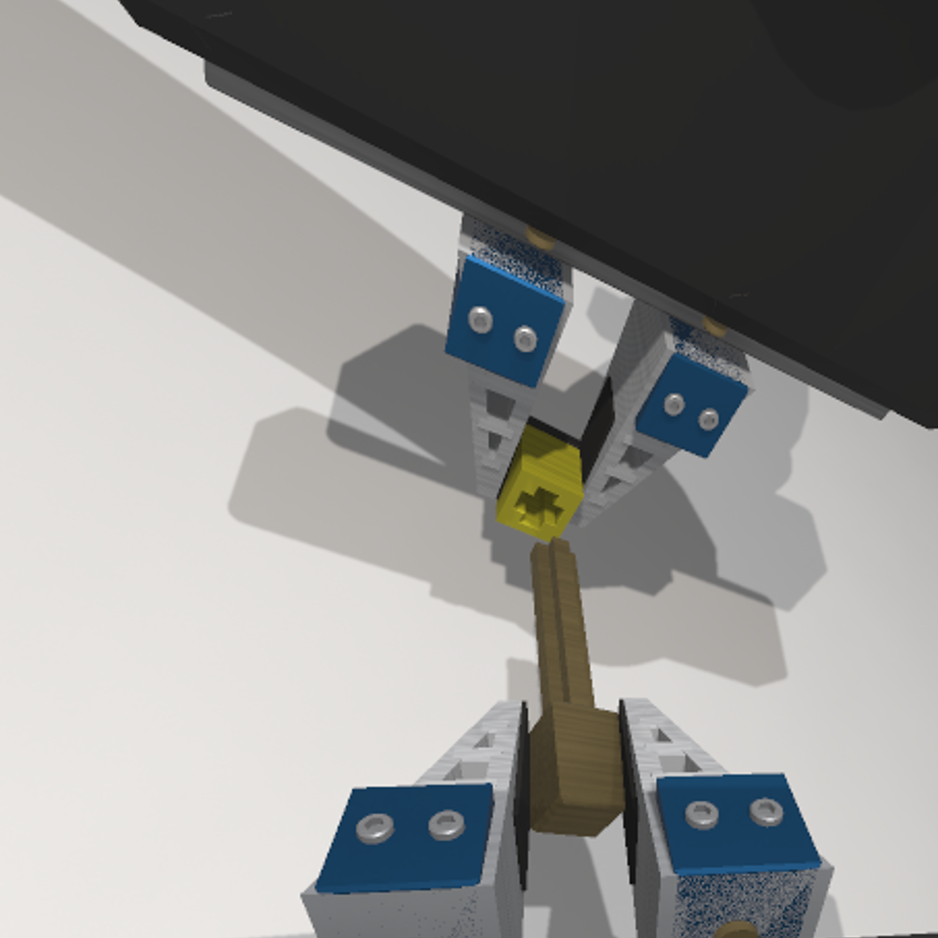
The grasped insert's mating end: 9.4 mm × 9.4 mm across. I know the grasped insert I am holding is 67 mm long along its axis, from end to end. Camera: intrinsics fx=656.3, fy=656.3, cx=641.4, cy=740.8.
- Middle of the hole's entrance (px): [539, 509]
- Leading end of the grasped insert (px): [552, 552]
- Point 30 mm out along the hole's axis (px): [541, 600]
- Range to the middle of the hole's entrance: 16.5 cm
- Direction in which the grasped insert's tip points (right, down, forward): [-0.14, -0.84, 0.52]
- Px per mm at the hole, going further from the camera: 3.6
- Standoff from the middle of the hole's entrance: 13.1 mm
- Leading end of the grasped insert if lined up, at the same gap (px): [540, 546]
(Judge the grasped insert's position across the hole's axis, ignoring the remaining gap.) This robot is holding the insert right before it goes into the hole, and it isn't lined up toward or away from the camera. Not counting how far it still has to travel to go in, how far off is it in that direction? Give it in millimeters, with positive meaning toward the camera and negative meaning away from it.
-1.5 mm
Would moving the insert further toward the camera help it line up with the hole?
Yes
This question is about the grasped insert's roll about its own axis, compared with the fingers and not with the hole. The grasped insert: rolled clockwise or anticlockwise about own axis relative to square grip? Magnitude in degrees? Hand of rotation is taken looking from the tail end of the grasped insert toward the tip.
25° clockwise
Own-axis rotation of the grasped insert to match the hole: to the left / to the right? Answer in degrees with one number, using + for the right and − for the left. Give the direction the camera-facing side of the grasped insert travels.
+3
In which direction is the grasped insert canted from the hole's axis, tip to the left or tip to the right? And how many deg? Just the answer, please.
3° left
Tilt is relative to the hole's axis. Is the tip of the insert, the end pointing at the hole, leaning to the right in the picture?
No
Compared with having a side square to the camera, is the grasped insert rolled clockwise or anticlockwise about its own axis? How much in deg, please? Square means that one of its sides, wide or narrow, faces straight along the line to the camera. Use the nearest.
27° clockwise
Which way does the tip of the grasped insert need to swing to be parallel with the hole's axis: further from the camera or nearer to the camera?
Further
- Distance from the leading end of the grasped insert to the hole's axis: 3.2 mm
